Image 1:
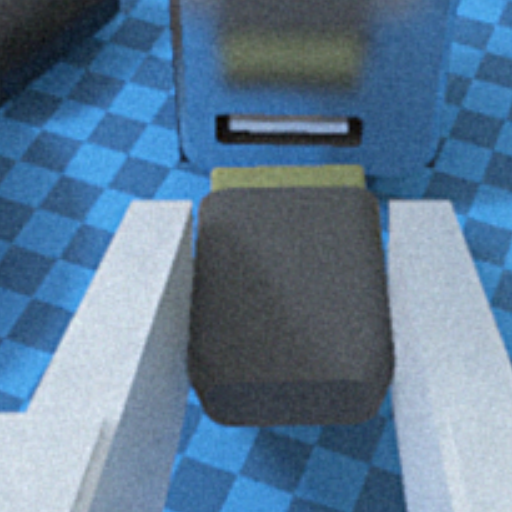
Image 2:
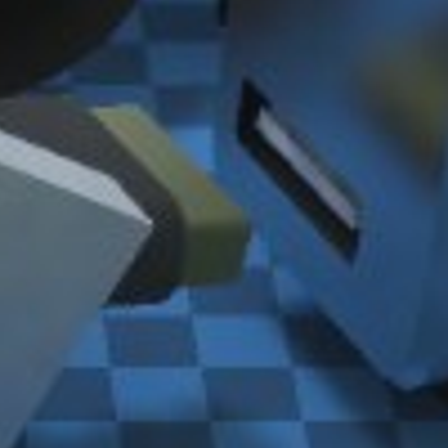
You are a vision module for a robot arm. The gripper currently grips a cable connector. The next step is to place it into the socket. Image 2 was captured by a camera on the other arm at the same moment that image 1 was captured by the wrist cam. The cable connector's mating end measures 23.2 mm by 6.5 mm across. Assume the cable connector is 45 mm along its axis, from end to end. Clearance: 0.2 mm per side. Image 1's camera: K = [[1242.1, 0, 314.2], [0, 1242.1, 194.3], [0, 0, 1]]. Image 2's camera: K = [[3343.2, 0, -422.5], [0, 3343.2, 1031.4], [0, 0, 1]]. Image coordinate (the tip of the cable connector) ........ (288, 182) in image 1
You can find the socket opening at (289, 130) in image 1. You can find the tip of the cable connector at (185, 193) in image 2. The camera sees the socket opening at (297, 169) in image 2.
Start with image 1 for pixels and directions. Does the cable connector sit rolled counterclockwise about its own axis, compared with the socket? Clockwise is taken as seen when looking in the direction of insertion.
yes
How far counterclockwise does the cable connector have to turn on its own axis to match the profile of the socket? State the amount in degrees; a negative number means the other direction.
-2
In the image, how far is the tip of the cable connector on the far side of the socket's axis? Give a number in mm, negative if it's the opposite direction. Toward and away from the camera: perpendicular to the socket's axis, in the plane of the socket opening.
-0.1
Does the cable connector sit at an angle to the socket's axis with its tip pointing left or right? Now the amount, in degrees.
left, 1°
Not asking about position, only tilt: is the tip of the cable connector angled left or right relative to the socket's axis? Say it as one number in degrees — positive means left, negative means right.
1
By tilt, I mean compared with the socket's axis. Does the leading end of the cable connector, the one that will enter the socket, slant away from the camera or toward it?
away
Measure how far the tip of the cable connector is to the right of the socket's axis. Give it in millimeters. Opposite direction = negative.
0.0
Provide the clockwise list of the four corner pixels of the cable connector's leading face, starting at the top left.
(211, 166), (364, 163), (363, 197), (213, 200)
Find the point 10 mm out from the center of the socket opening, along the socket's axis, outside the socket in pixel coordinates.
(288, 176)
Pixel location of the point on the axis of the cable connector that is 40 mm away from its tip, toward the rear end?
(291, 372)
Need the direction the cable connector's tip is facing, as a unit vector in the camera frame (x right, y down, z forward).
[-0.03, -0.62, 0.79]
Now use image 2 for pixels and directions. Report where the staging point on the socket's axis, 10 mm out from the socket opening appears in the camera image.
(198, 190)
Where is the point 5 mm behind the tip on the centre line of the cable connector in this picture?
(137, 196)
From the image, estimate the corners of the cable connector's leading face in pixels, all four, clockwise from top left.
(134, 100), (257, 222), (237, 289), (118, 165)
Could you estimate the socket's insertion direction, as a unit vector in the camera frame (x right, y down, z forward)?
[0.95, -0.25, 0.21]
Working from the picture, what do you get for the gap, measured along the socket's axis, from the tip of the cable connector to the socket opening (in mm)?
11.3 mm
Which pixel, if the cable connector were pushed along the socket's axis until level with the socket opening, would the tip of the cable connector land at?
(297, 169)
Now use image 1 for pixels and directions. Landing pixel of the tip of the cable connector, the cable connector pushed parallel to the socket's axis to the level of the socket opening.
(289, 130)
